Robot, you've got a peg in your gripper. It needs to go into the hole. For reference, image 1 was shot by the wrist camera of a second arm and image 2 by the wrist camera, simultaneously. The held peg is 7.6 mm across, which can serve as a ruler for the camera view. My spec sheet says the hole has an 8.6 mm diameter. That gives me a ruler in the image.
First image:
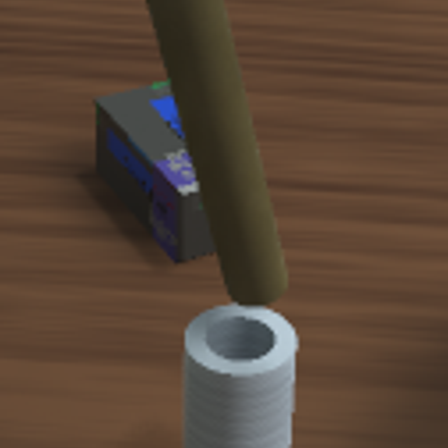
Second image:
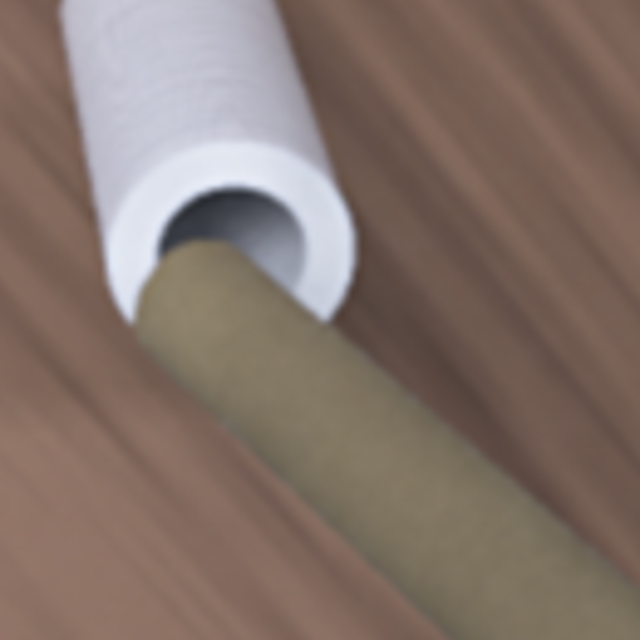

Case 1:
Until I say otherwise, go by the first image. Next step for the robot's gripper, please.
Swing the peg's back end 10.6° to the right and 14.7° away from the viewer, pivoting on its tip. Move the peg 2.0 mm to the left and 2.0 mm toward the viewer. Then guide it straight in.
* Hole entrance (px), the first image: (240, 338)
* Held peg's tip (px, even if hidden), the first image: (258, 287)
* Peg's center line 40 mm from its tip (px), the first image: (197, 49)
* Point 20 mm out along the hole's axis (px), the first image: (244, 203)
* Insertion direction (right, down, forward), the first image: [-0.03, 0.83, 0.56]
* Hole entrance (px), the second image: (231, 255)
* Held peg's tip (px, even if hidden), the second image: (192, 299)
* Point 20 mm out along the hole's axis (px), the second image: (272, 409)
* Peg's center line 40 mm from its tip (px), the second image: (541, 613)
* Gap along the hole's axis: 6.4 mm
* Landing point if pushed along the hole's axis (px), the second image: (181, 253)
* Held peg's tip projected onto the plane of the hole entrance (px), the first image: (256, 329)
